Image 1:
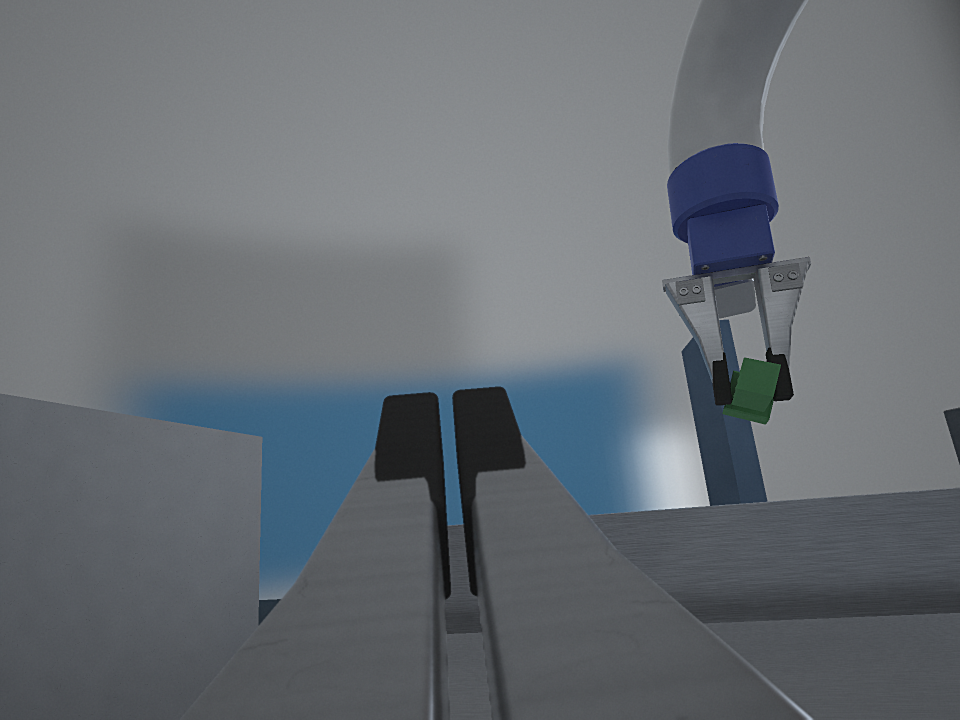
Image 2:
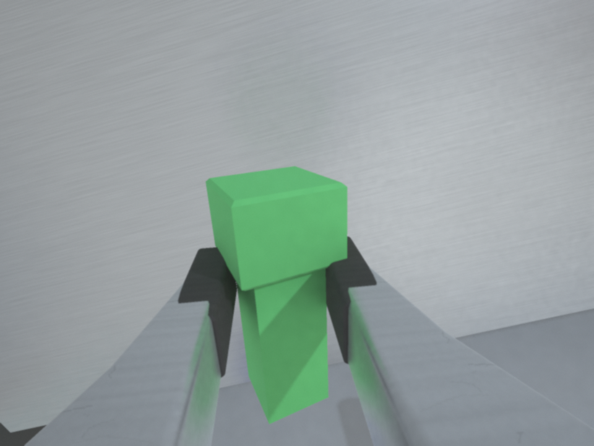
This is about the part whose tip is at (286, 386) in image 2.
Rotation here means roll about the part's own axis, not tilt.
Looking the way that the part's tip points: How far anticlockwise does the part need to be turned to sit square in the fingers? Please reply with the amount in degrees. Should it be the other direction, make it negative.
-20.0
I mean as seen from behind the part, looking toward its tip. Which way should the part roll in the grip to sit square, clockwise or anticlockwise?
clockwise
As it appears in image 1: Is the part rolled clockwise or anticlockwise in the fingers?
clockwise
